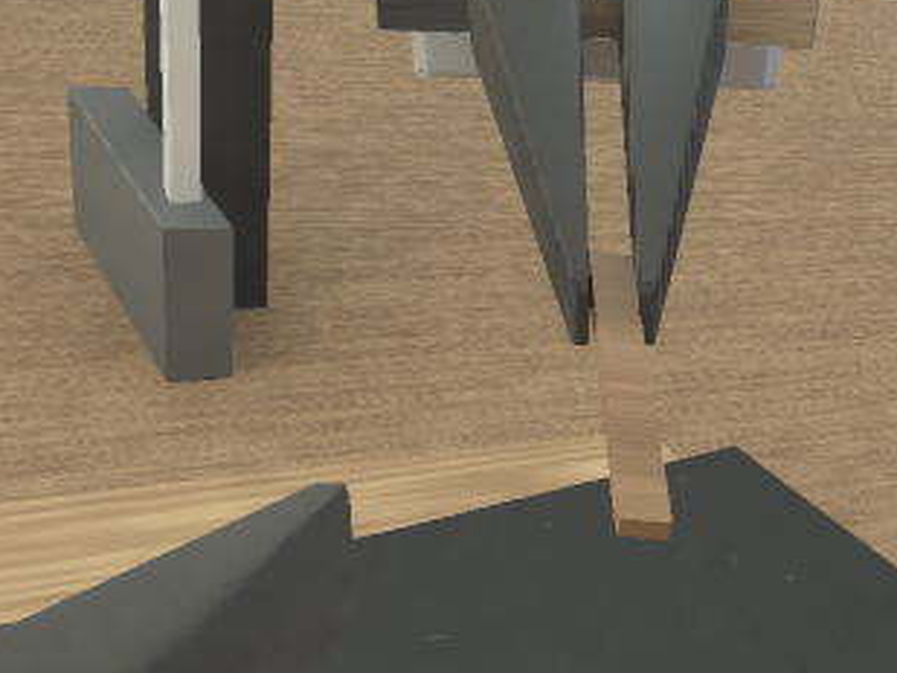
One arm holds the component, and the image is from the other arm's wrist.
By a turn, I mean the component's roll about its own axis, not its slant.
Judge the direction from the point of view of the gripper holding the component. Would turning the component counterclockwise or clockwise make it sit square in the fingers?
clockwise
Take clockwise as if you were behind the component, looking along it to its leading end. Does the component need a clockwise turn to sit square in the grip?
yes
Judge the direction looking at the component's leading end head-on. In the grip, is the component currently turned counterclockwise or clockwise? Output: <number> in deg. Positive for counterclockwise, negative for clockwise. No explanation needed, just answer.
-9
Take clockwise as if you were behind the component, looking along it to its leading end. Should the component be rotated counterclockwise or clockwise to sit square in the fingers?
clockwise
